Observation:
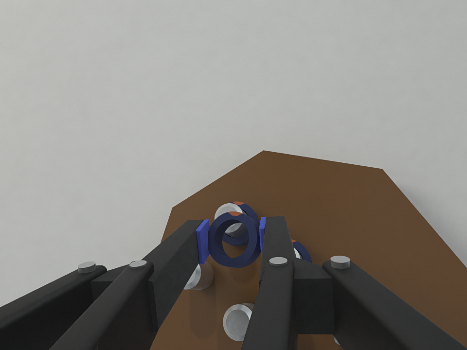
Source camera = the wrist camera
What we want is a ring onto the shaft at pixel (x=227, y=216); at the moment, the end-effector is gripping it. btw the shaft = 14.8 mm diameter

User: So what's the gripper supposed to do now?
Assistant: Swing the ring's tail end 7° to the right, pivoting on its leading end. Shift the ring 8.2 mm to the left and 13.3 mm toward the top of the picture. Then slide it straight on.
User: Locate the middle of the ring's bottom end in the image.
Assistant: (238, 240)
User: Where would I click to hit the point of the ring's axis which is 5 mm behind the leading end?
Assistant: (234, 239)
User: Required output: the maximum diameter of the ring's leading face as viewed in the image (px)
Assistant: 53 px
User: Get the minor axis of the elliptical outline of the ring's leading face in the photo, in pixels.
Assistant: 48 px
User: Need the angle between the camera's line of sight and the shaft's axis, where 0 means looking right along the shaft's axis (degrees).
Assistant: 21°
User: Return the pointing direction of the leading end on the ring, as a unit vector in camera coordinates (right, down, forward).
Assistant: [0.40, 0.31, 0.86]
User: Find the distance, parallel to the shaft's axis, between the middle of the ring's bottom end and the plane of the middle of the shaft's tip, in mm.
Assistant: 10.0 mm
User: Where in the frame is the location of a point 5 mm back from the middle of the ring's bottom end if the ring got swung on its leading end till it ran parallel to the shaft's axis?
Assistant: (235, 239)
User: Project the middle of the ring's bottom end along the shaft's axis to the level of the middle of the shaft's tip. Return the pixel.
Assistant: (244, 243)
